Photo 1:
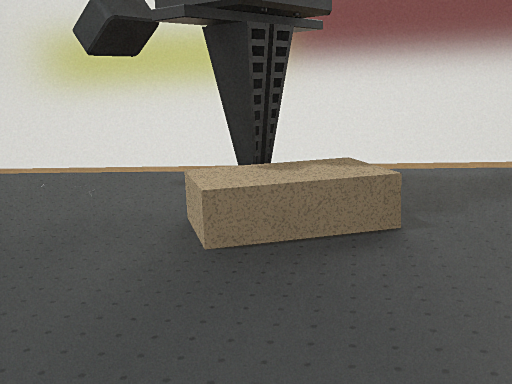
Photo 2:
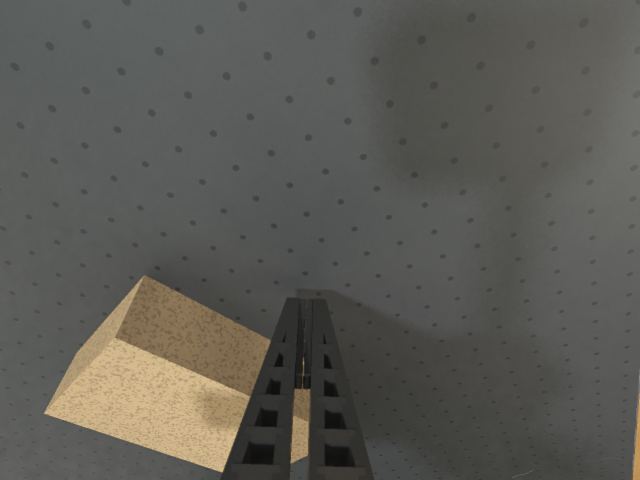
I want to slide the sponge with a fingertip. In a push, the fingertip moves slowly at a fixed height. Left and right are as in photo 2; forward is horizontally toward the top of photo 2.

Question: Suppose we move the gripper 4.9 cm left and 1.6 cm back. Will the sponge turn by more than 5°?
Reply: Yes.
